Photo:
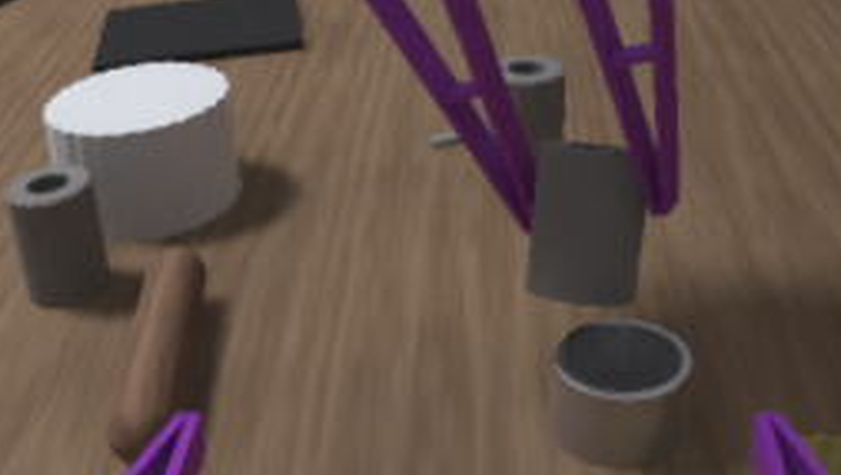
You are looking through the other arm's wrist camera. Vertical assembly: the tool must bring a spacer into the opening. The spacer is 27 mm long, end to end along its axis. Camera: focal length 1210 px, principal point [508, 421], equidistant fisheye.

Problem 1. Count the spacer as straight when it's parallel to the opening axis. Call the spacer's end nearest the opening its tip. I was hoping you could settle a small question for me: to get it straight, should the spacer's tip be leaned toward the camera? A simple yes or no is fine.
No

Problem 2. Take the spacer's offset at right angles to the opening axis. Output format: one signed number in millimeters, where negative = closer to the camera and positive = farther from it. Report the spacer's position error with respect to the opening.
8

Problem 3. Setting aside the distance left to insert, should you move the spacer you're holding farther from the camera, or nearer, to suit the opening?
Nearer

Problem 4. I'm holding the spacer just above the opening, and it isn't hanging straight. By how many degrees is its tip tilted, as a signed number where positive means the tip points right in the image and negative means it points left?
-4°

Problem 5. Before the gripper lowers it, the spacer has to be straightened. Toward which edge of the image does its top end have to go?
Left

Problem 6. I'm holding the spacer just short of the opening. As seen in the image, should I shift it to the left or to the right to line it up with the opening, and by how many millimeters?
To the right, 8 mm

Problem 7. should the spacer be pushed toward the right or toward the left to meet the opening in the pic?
toward the right

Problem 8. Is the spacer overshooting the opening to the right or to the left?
left
